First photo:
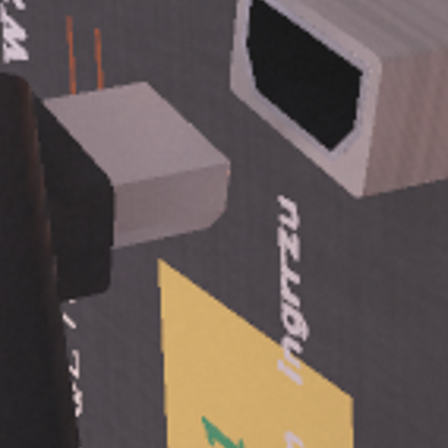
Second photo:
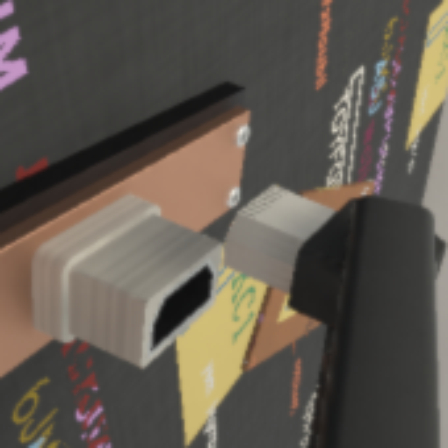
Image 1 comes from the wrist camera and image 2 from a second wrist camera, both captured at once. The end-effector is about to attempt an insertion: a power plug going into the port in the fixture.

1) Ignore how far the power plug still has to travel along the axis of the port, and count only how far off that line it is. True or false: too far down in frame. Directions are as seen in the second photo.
False

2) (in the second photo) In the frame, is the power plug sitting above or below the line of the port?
Above

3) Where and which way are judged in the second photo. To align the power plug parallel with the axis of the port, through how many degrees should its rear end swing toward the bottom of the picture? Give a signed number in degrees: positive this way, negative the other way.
0
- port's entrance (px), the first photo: (298, 75)
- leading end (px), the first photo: (183, 158)
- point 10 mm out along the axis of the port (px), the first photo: (224, 89)
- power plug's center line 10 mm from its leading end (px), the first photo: (114, 172)
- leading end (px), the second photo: (251, 220)
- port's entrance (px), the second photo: (184, 302)
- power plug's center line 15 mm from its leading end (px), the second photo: (312, 246)
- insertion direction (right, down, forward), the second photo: [-0.91, -0.37, 0.17]
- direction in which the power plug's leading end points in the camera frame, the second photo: [-0.91, -0.37, 0.17]
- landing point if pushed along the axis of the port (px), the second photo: (225, 210)
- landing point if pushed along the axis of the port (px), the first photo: (226, 149)

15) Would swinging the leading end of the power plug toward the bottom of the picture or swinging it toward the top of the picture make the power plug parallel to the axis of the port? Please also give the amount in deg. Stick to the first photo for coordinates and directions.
0°
